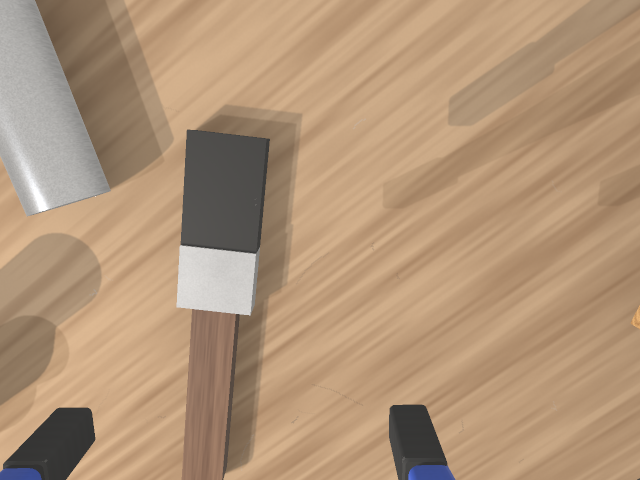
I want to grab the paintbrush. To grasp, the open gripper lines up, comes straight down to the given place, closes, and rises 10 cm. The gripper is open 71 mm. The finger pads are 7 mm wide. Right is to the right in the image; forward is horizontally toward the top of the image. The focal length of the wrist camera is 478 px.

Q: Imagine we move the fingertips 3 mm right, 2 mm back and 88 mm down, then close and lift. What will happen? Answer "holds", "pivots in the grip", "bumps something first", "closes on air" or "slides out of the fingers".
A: bumps something first

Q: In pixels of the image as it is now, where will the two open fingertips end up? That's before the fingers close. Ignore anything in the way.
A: (199, 304) and (368, 303)

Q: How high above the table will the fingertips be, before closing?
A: 6 mm

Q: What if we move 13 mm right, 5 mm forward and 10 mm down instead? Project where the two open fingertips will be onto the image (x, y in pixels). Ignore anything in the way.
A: (159, 382) and (433, 380)

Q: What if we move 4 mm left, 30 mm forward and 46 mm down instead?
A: (139, 257) and (359, 255)
